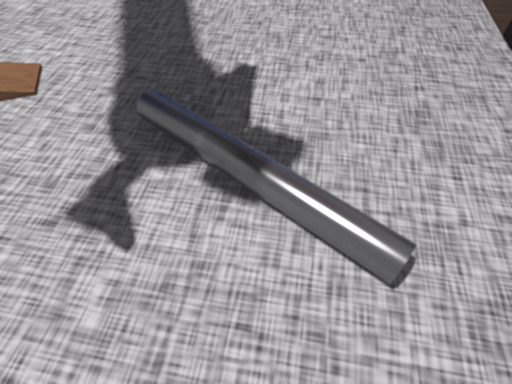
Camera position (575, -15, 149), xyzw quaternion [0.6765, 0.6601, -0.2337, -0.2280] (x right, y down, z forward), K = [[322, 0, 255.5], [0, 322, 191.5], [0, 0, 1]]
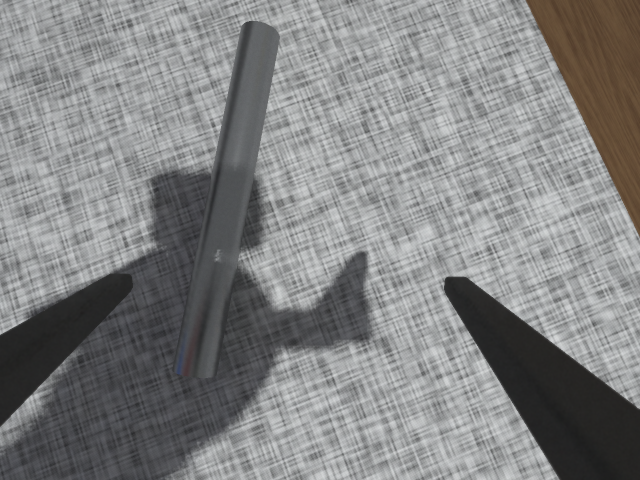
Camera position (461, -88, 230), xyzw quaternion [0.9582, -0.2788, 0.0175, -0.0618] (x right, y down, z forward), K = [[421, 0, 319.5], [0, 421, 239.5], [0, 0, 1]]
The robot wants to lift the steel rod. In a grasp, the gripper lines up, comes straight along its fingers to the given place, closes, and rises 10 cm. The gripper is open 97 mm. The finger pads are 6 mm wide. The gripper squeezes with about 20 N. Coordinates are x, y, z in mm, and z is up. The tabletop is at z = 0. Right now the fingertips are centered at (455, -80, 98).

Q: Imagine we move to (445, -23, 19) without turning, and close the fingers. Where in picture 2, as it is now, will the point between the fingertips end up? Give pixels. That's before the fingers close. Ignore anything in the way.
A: (223, 202)

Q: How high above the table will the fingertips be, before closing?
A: 19 mm

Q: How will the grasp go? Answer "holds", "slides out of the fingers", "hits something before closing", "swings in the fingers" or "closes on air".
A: slides out of the fingers
